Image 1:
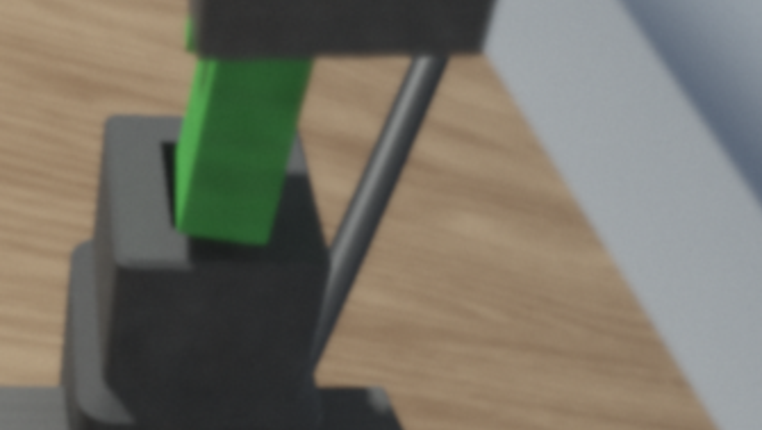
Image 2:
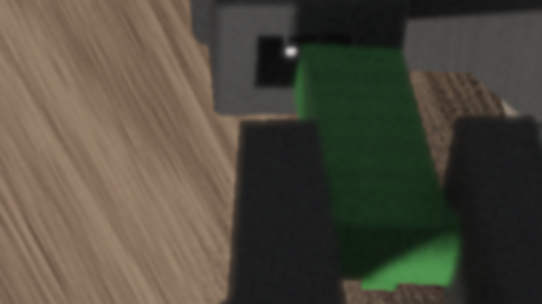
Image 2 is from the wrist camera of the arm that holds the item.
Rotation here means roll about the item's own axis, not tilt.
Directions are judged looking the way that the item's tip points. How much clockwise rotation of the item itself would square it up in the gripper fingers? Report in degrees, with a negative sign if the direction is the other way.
-5
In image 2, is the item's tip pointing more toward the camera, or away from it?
Away
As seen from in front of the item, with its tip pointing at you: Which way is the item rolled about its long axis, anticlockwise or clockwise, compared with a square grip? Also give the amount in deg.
Anticlockwise, 5°
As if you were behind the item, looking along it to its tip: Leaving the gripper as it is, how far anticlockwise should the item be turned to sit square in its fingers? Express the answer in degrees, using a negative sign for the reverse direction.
+5
